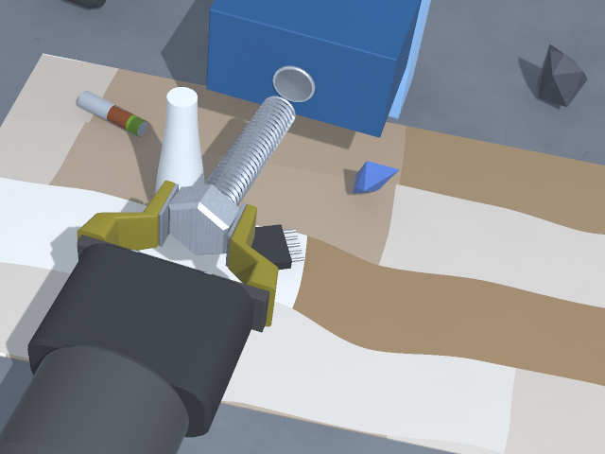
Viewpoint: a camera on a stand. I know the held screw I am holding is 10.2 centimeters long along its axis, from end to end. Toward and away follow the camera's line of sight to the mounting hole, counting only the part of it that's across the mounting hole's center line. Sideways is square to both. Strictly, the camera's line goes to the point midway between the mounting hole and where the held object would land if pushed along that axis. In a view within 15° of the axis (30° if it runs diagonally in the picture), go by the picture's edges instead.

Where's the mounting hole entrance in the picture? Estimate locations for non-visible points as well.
(293, 85)

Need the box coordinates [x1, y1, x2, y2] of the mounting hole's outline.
[274, 69, 312, 100]

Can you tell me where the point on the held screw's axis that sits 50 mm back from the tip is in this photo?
(241, 166)

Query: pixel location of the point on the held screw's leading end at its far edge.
(273, 121)

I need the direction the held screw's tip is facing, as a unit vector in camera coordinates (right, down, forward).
[0.37, -0.64, 0.68]

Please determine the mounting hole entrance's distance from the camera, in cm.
55.6 cm

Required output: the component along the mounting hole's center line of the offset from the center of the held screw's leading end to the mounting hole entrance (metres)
0.0142 m

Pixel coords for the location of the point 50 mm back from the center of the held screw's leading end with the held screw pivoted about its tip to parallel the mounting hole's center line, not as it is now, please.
(249, 171)

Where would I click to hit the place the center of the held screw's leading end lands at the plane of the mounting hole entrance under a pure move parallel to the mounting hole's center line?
(287, 94)

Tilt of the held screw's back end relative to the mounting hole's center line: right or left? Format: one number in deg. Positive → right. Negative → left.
-6

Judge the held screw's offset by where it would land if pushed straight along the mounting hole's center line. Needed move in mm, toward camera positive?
7.9 mm

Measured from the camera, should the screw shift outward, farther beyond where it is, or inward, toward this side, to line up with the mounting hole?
Inward

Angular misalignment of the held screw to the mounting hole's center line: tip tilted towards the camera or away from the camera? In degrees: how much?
away, 1°
